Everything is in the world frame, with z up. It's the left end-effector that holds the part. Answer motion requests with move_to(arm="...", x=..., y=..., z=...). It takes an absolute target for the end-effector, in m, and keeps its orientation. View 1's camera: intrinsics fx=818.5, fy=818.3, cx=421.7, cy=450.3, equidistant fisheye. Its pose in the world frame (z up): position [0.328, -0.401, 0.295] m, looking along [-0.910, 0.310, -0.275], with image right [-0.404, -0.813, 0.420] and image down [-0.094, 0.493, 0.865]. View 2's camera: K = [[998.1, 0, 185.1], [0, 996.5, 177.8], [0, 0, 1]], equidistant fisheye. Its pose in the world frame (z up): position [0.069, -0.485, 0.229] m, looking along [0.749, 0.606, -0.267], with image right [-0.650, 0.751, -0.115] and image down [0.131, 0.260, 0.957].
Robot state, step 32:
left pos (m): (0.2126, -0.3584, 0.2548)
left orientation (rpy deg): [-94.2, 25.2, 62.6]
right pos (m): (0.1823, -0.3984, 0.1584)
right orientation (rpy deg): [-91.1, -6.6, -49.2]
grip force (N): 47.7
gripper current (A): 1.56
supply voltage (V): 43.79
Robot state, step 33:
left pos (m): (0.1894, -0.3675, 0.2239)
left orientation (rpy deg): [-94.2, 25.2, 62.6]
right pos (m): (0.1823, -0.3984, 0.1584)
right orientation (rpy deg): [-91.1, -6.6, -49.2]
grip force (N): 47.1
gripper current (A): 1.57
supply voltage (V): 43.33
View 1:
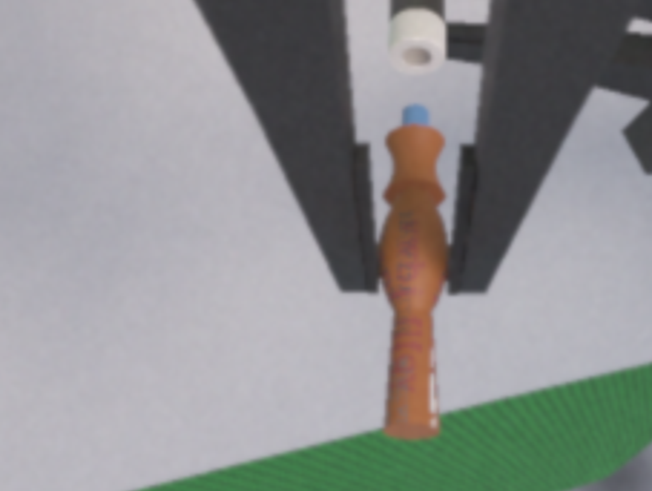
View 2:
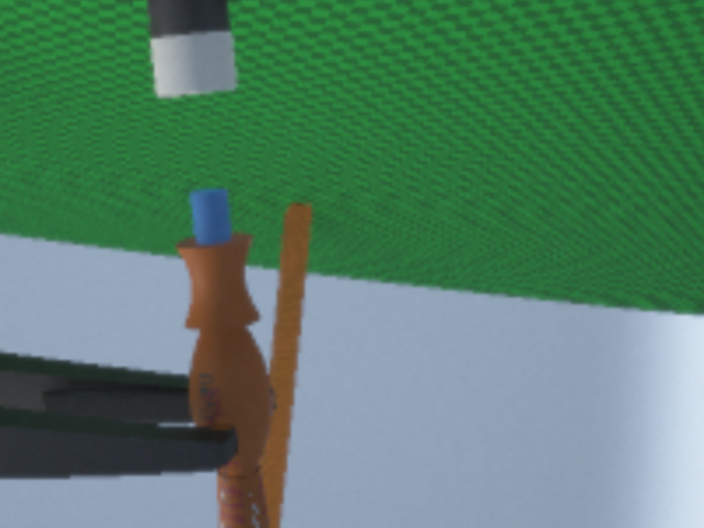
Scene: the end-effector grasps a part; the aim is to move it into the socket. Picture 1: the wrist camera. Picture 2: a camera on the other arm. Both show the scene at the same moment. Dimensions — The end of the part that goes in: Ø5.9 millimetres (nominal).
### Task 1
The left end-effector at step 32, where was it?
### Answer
(0.2126, -0.3584, 0.2548)

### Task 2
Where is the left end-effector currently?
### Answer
(0.1894, -0.3675, 0.2239)

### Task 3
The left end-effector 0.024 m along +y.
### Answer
move_to(arm="left", x=0.1894, y=-0.3435, z=0.2239)
